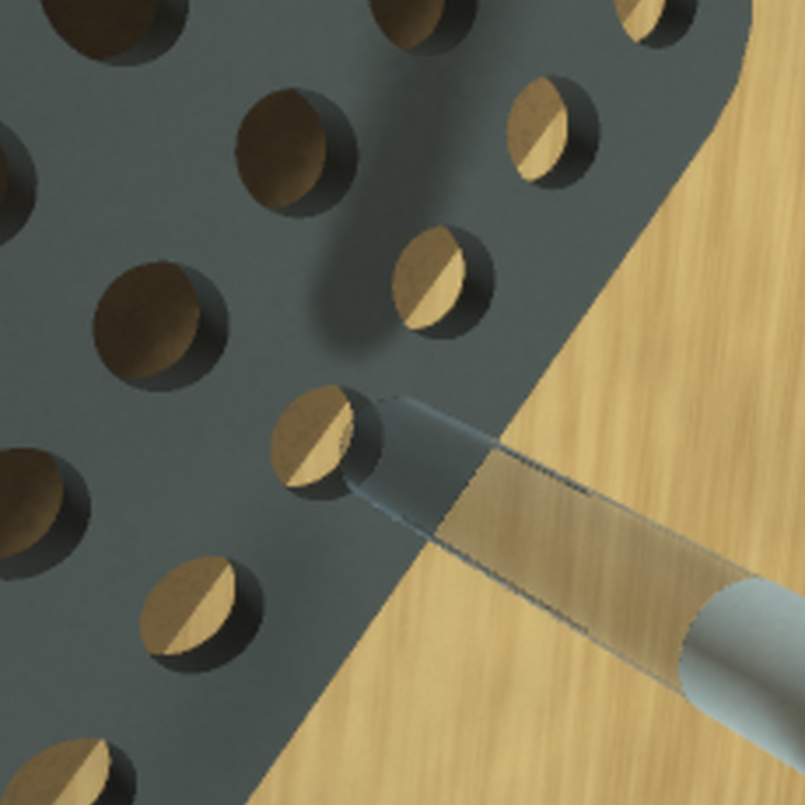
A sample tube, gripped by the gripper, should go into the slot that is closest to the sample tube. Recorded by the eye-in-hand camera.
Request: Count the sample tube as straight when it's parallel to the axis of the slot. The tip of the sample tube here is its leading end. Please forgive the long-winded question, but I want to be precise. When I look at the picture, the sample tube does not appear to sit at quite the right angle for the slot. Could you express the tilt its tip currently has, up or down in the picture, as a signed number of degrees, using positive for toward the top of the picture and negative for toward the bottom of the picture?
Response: +3°
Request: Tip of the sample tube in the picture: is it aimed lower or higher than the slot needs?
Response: higher
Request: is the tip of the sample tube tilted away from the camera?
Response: yes
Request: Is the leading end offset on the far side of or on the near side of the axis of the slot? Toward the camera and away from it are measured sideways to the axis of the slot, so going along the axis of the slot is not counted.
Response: near side
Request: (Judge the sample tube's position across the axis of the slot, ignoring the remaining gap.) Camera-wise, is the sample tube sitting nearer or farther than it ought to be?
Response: nearer
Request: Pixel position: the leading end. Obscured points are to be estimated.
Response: (389,448)
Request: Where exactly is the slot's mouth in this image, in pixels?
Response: (328,443)
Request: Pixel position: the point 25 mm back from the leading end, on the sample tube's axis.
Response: (556,543)
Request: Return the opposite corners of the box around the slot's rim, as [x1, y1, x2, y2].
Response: [270, 385, 383, 500]
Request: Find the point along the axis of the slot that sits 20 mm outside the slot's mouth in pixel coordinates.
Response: (463,505)
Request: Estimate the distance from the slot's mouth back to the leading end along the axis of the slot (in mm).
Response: 11.1 mm
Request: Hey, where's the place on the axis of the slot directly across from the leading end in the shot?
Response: (400,476)
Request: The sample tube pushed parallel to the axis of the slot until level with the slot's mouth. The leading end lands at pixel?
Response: (317,416)
